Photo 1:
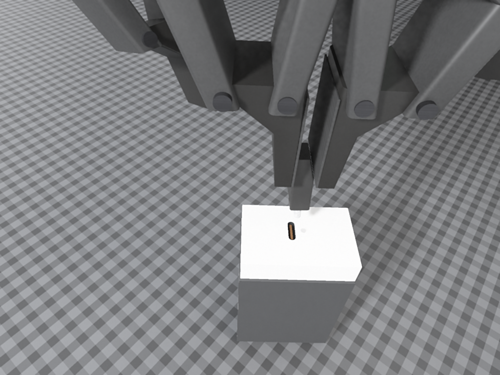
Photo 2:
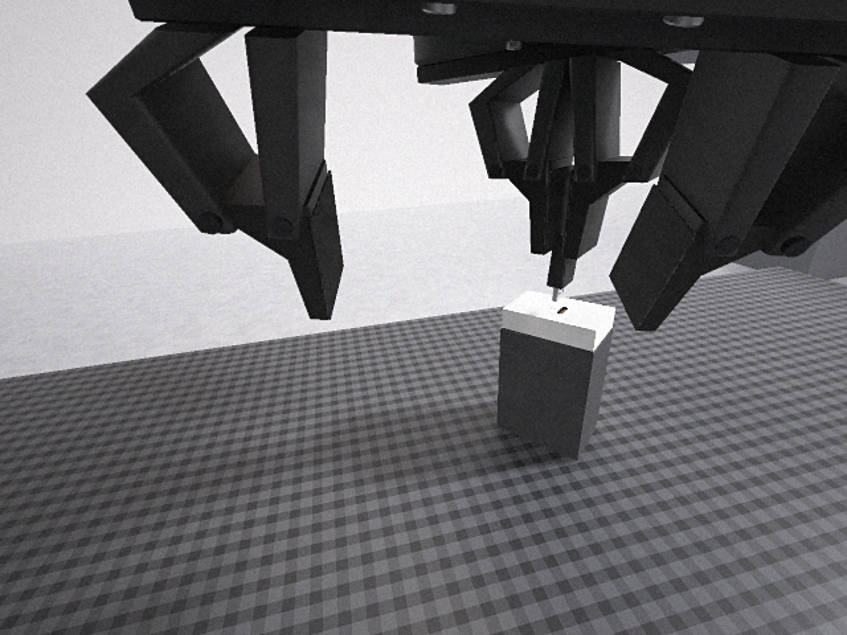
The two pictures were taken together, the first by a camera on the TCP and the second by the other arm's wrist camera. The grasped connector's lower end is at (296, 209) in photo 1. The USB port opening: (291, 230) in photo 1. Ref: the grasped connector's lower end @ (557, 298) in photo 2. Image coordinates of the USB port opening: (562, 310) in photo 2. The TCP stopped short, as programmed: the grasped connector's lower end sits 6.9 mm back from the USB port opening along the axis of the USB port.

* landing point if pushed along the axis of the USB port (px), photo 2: (555, 313)
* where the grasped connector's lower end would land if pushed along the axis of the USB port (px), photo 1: (294, 221)
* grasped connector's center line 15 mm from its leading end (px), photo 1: (299, 181)
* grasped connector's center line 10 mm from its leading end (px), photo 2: (560, 276)
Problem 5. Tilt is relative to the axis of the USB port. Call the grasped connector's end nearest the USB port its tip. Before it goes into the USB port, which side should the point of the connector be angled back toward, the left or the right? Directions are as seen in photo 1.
It should be angled back toward the left.
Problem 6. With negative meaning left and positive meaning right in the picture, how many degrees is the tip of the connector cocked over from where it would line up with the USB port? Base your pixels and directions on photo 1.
4°
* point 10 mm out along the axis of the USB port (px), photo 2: (564, 289)
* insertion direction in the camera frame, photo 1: [-0.04, 0.69, 0.72]
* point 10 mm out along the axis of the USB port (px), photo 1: (295, 213)
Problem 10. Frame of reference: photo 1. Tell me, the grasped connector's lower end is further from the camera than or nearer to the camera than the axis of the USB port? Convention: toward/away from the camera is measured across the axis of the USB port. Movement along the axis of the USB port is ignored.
further
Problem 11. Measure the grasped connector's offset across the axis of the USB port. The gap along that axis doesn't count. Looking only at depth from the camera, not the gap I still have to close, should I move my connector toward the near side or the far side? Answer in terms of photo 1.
Toward the near side.
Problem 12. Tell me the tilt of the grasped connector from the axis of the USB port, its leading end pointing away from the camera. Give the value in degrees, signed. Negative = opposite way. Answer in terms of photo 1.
+1
